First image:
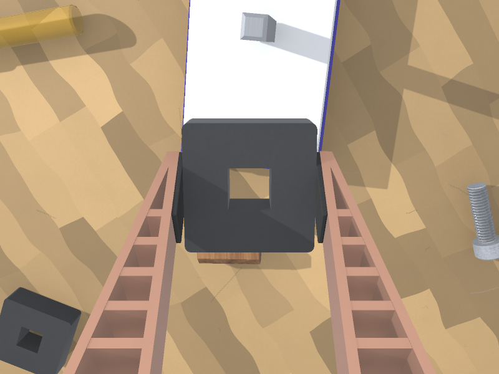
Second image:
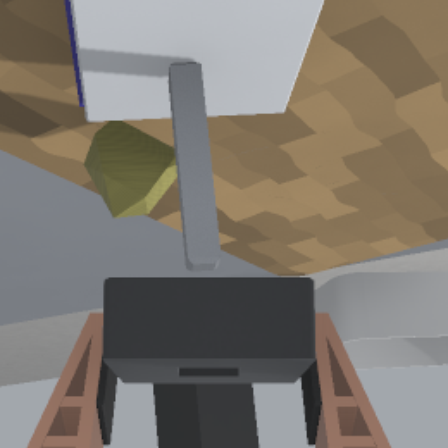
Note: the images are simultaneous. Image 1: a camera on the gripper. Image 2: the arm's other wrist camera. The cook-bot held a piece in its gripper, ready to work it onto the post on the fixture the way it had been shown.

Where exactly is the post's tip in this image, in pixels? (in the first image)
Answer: (253, 27)

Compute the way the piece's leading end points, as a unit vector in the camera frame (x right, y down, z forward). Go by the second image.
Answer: [0.00, -0.99, 0.14]

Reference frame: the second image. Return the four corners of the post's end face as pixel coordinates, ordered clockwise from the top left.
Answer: (193, 264), (216, 263), (213, 270), (191, 271)

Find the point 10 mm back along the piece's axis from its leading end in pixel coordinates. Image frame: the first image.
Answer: (249, 186)

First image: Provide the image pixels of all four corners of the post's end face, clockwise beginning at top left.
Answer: (245, 16), (263, 18), (262, 37), (243, 35)

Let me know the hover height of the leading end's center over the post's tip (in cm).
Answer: 1.97 cm

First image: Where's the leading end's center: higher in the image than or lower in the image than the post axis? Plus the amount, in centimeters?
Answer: lower, 4.19 cm

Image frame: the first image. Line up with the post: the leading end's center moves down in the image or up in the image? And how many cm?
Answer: up, 4.19 cm

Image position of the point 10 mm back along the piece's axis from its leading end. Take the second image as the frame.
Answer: (209, 354)

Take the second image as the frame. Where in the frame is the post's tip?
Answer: (203, 267)

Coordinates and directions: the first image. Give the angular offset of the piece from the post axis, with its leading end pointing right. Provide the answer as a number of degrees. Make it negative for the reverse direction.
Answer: -6

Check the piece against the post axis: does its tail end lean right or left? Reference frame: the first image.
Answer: right

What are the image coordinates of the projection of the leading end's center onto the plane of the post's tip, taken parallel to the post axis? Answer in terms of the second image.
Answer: (198, 199)

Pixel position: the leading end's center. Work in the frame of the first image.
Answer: (249, 179)

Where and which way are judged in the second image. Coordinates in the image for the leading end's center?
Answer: (209, 300)

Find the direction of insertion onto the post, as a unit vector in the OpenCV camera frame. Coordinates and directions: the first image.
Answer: [0.10, -0.25, 0.96]

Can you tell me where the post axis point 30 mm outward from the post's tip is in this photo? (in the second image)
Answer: (216, 390)

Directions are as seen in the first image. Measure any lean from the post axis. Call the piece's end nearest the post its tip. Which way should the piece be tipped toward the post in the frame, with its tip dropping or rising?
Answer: rising

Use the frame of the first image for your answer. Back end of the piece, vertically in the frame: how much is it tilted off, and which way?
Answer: 2°, up

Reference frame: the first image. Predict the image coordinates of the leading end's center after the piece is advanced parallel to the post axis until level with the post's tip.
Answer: (255, 164)

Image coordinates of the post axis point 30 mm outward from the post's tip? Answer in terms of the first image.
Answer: (242, 23)

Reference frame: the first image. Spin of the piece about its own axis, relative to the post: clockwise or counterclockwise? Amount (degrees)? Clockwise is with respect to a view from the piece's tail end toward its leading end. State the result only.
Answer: counterclockwise, 5 degrees

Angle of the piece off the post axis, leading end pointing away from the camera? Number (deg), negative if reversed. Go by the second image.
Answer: -2

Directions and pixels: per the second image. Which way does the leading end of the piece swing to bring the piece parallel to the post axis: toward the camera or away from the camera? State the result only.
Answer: away

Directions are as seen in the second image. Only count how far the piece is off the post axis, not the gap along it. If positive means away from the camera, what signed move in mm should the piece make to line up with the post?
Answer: +41.9 mm

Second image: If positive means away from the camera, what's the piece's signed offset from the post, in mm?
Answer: -41.9 mm
